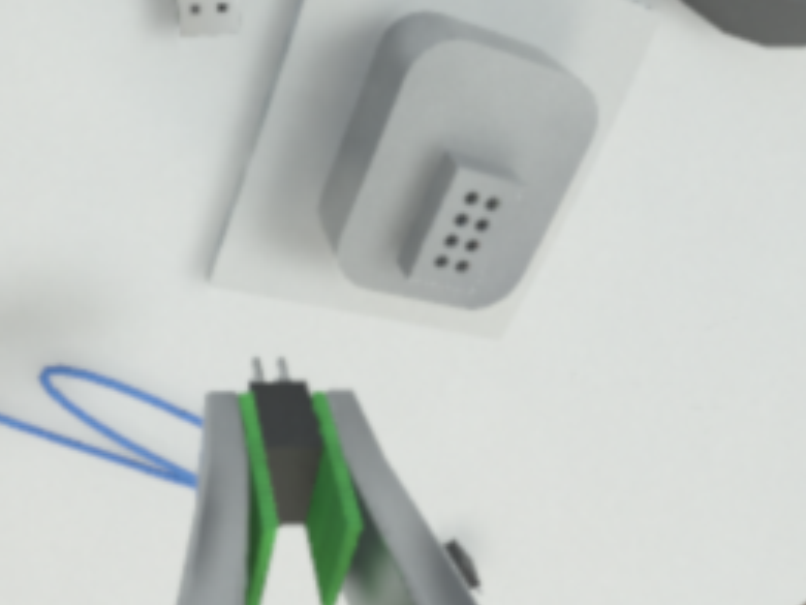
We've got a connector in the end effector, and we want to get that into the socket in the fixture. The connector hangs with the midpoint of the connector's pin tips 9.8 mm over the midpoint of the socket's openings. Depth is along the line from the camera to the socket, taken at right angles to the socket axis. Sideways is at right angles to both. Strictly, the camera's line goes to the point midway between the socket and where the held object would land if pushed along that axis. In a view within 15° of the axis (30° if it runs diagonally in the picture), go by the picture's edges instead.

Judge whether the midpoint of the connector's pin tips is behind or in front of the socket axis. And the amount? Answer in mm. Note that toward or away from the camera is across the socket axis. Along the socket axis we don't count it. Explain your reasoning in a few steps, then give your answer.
Leading end at [263, 390], socket at [466, 233]
Gap along the axis ≈ 9.8 mm
Pushed straight in, it lands at [256, 359]
Its miss has a component of 29.1 px away from the viewer
Scale that way ≈ 3.78 px/mm
Offset = 29.1 / 3.78 = 7.7 mm
Answer: Behind, 7.7 mm
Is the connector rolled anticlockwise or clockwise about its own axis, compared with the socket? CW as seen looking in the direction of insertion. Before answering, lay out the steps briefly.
Across its leading end, its midline runs from [247, 390] to [280, 390]
Matched to the socket, that would run from [248, 387] to [279, 392]
So it's rolled about 13° anticlockwise
Answer: Anticlockwise
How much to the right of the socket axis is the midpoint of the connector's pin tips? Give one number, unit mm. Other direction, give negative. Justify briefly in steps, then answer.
Leading end at [263, 390], socket at [466, 233]
Gap along the axis ≈ 9.8 mm
Pushed straight in, it lands at [256, 359]
Its miss has a component of 244.8 px to the left
Scale that way ≈ 4.82 px/mm
Offset = 244.8 / 4.82 = 50.8 mm
Answer: -50.8
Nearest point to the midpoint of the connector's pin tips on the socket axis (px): [484, 260]
